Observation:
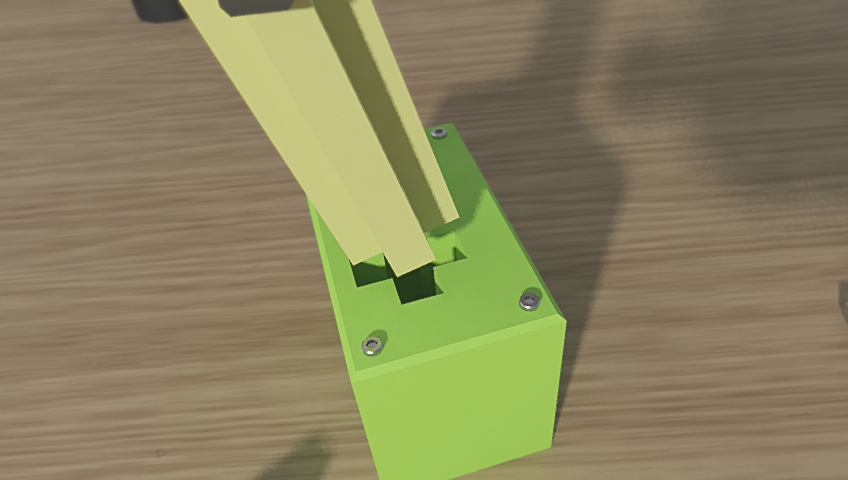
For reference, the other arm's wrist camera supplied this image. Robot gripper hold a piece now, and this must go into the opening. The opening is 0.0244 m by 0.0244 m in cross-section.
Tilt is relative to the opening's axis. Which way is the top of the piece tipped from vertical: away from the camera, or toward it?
toward
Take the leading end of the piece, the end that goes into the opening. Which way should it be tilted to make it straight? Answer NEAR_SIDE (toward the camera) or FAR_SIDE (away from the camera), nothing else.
NEAR_SIDE
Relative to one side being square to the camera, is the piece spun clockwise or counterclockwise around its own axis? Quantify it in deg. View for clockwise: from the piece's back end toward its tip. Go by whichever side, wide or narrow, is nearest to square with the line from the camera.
Clockwise, 5°
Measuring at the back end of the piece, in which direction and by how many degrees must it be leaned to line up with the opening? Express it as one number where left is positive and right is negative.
-13°
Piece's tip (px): (402, 231)
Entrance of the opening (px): (407, 258)
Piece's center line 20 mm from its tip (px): (367, 164)
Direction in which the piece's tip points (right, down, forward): [0.30, 0.61, 0.73]
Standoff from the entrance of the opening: 7.9 mm
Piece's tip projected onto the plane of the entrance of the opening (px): (406, 257)
